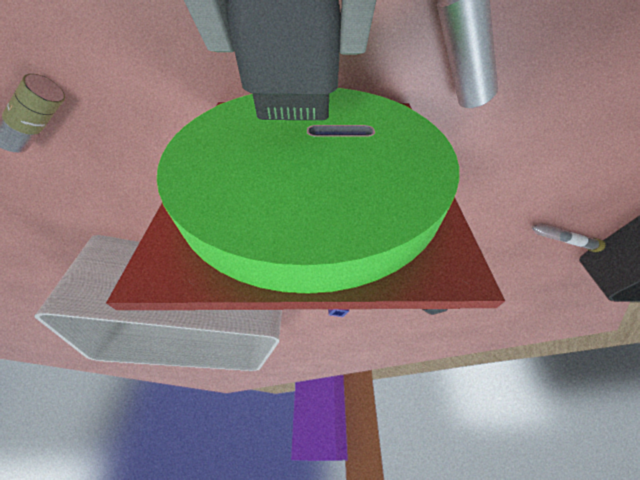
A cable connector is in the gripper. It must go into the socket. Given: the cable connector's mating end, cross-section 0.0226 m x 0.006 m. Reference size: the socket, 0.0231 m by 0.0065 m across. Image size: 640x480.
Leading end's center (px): [293, 116]
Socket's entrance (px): [340, 130]
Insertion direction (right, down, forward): [-0.01, 0.64, 0.77]
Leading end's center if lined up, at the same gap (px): [342, 106]
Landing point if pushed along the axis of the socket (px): [295, 141]

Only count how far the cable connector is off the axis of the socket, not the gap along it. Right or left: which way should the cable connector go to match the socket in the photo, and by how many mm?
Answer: Right, 16.0 mm

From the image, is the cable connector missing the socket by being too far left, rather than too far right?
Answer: Yes

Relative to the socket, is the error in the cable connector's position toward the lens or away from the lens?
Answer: Toward the lens

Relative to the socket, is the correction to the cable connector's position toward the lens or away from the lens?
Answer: Away from the lens

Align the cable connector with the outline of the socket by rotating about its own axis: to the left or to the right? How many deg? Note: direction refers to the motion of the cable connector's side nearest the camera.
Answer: Right, 1°

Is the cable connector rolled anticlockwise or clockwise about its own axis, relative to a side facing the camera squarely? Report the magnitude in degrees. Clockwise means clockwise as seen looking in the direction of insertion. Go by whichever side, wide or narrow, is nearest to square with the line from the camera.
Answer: Clockwise, 7°
